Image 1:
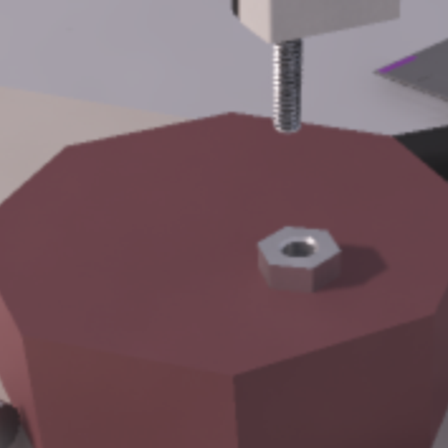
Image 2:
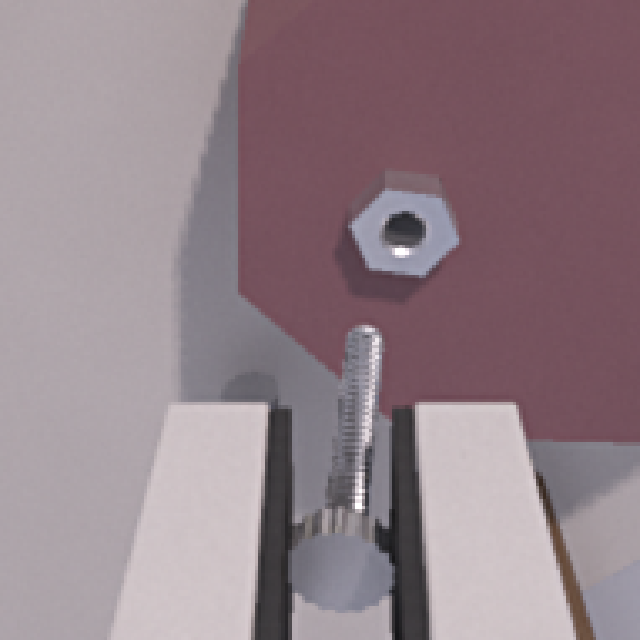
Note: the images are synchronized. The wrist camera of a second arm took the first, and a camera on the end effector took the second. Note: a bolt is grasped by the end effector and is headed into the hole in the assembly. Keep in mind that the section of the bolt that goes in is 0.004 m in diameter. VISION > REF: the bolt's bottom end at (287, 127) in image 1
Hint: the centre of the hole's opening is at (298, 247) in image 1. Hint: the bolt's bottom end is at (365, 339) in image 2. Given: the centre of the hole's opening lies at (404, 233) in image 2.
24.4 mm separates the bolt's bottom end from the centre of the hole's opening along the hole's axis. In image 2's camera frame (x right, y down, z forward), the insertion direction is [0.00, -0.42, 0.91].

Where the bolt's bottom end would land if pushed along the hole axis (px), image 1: (292, 268)
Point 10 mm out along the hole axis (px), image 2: (408, 284)
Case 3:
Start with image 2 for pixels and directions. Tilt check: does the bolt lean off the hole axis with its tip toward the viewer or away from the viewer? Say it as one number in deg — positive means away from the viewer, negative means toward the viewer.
0
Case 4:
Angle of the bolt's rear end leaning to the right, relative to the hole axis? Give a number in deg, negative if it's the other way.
-5
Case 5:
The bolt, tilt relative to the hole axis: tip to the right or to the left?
Right
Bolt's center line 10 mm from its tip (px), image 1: (288, 65)
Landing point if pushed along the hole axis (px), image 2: (362, 207)
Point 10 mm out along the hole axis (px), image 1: (297, 192)
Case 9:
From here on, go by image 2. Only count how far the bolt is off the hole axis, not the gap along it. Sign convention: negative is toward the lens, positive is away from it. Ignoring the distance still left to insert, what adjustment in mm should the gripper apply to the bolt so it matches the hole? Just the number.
4.1
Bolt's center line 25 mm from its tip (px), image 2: (344, 527)
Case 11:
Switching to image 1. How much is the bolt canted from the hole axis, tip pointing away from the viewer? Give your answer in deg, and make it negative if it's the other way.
+4
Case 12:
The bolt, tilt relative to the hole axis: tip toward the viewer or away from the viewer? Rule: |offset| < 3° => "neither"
Away
